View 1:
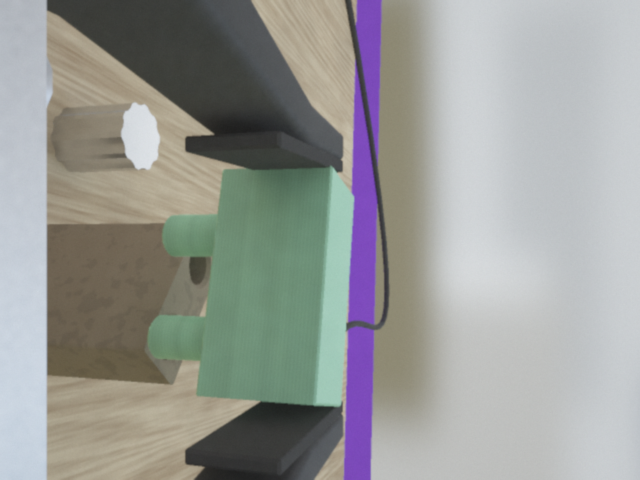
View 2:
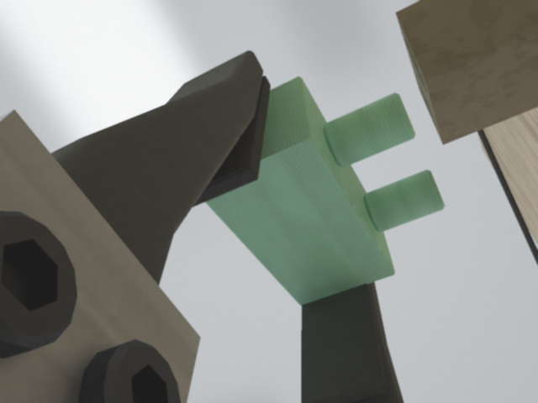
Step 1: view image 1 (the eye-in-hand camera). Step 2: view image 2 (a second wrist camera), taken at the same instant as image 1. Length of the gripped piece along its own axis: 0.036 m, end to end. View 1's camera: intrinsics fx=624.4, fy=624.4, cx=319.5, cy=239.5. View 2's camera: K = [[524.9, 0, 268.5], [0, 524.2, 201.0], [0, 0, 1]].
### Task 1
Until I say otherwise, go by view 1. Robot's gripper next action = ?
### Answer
Turn the gripped piece 26.4 degrees clockwise, as seen from its rear end. Move the gripped piece 3 mm toward the bottom of the picture and 18 mm further from the camera. Then guide it straight in.
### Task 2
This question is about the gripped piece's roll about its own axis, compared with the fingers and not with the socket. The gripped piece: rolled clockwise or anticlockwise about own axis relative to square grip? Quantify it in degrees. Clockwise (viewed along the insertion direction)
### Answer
15.0 degrees clockwise
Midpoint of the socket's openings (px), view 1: (186, 300)
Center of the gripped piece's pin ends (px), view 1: (164, 285)
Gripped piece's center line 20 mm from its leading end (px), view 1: (256, 286)
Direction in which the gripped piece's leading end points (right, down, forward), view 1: [-0.96, 0.00, 0.29]
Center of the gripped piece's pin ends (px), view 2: (423, 153)
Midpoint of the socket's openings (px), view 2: (422, 86)
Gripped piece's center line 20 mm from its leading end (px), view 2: (324, 194)
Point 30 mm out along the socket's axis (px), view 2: (290, 145)
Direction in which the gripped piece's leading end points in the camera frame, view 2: [0.88, -0.36, -0.29]
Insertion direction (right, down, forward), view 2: [0.89, -0.36, -0.29]
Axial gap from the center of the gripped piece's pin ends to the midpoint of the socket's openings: 5 mm
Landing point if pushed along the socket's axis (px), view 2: (449, 143)
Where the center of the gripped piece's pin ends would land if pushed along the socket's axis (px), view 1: (144, 284)
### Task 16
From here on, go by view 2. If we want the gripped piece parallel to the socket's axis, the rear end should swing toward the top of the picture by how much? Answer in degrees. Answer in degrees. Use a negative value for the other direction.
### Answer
+0.1
